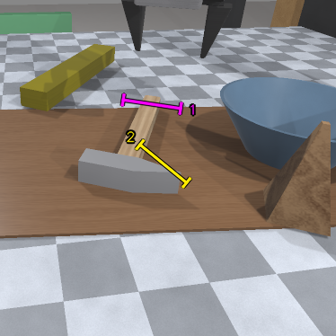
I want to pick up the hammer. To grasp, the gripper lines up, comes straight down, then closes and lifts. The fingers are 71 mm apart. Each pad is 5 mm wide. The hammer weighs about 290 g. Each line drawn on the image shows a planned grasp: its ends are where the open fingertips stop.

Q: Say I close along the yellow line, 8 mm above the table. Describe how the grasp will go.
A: A finger hits the hammer on the way in.
